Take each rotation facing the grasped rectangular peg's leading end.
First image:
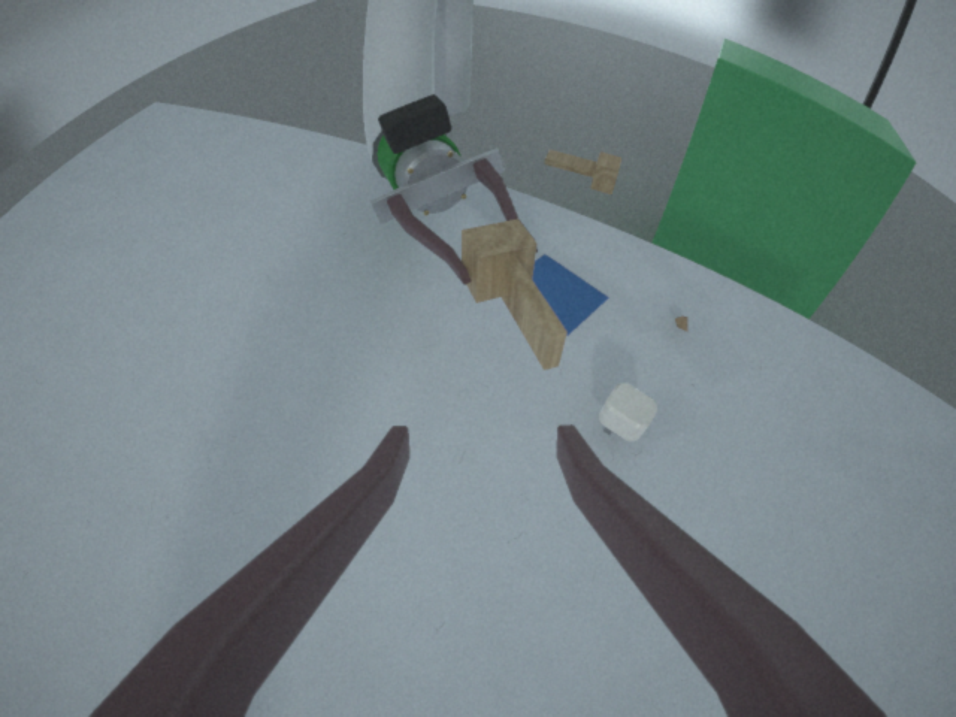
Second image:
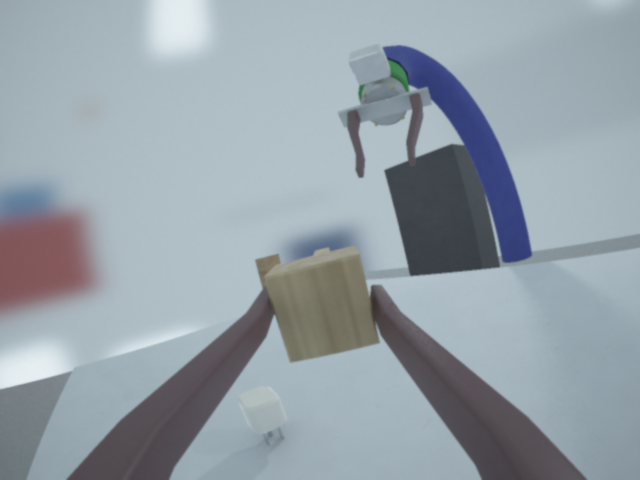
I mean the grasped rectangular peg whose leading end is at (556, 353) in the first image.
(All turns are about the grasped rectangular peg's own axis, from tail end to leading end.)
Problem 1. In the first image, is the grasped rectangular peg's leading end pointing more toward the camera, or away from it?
toward
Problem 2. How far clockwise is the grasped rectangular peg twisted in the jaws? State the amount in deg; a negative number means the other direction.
14
